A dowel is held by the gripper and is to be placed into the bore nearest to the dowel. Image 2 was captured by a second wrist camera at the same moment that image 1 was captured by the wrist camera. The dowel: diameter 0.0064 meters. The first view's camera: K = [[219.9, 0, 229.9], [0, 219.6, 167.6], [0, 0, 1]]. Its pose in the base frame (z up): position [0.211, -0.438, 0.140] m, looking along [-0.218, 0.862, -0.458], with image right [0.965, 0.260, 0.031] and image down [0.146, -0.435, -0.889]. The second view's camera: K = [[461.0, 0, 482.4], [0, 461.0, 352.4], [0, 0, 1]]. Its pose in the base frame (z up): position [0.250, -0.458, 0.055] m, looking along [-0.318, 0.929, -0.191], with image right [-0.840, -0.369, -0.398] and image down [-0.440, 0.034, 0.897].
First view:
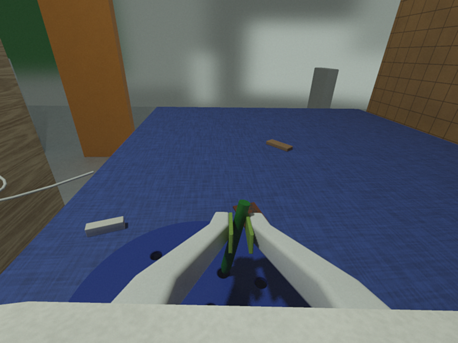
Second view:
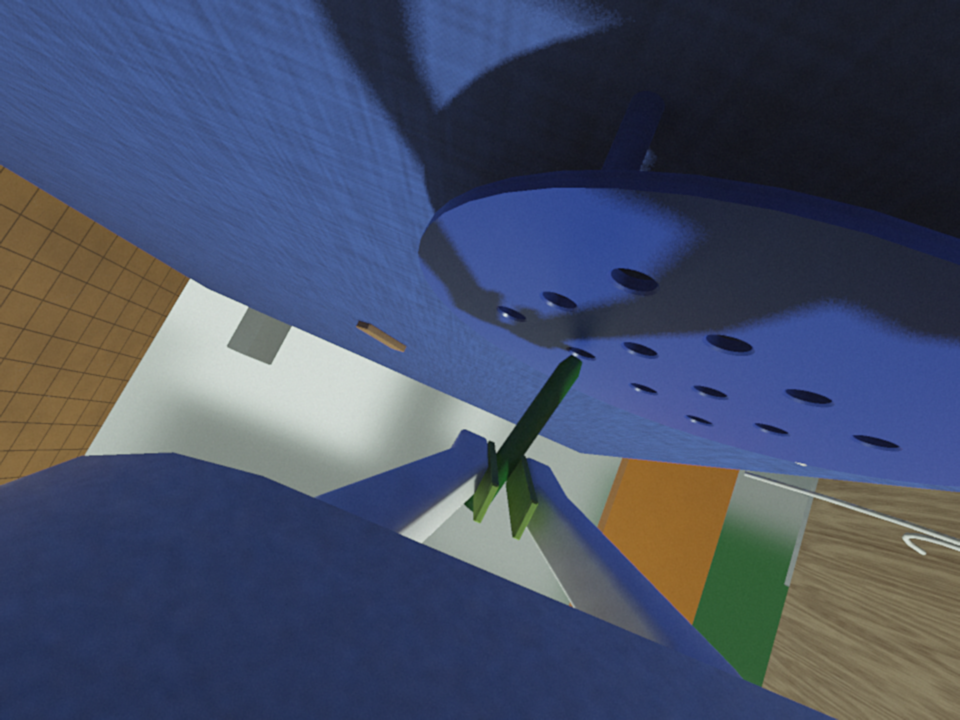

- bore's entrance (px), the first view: (223, 272)
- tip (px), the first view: (224, 271)
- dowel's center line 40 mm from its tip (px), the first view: (240, 216)
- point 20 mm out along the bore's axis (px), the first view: (224, 249)
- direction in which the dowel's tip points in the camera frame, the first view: [-0.23, 0.91, 0.34]
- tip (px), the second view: (576, 358)
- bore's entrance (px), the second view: (581, 353)
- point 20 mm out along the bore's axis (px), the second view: (554, 421)
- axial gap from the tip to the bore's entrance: 1.9 mm
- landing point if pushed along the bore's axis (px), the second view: (579, 352)
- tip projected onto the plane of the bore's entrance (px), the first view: (224, 273)
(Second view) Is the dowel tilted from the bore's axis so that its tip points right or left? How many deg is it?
right, 13 degrees
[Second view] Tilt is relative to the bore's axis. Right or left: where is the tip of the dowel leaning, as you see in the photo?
right
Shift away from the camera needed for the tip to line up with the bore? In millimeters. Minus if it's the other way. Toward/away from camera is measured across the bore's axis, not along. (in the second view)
0.7
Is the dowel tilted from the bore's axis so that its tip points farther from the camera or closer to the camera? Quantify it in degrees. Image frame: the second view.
closer, 4 degrees
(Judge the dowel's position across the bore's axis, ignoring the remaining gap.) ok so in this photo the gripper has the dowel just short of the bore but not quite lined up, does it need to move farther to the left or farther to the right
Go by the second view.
farther to the right
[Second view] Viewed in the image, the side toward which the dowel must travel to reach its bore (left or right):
Right
